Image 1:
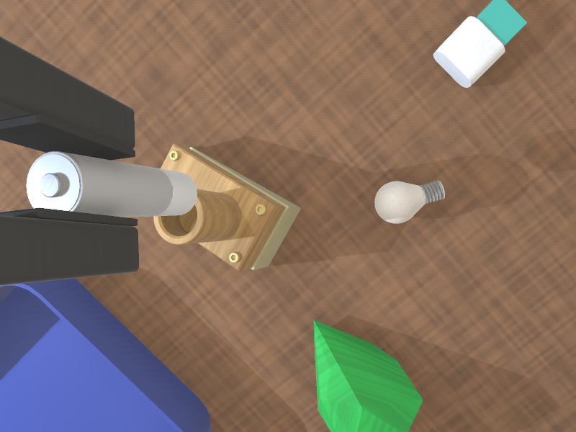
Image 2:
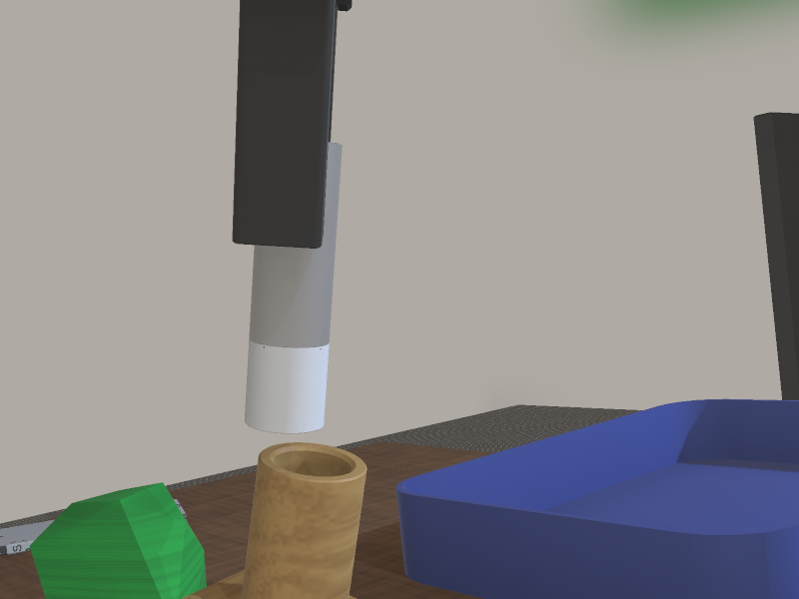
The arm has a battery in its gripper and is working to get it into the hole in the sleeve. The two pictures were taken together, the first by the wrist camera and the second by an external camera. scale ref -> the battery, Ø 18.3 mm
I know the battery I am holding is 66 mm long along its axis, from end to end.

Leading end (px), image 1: [177, 193]
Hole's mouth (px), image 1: [177, 215]
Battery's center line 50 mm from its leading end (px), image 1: [93, 188]
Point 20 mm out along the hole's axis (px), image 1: [149, 214]
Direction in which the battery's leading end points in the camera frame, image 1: [0.24, -0.02, 0.97]
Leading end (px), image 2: [284, 424]
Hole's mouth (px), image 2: [313, 460]
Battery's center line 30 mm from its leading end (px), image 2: [292, 295]
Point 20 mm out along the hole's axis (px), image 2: [323, 381]
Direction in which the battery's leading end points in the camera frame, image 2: [-0.07, 0.99, 0.13]
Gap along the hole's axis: 11.0 mm
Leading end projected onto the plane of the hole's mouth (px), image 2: [278, 468]
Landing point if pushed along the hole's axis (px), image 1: [191, 195]
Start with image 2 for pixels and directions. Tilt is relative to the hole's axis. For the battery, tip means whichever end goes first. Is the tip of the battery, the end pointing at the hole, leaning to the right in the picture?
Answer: Yes
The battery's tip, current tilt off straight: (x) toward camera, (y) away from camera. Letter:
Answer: x
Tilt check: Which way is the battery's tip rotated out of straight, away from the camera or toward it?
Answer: The tip is rotated 2.7° toward the camera.
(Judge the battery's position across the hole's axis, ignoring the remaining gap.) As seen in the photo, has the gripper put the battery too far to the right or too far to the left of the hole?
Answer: It has put it too far to the left.
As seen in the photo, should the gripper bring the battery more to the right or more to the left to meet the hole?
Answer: It should bring it more to the right.
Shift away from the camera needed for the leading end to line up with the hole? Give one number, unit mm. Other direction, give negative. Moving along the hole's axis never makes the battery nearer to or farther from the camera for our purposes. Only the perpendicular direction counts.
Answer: 8.2
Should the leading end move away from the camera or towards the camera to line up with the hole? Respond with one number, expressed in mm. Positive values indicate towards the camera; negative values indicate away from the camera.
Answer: -8.2
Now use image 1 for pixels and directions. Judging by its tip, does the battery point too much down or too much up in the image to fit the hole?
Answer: up
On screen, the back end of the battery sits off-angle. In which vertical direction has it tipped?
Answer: Down
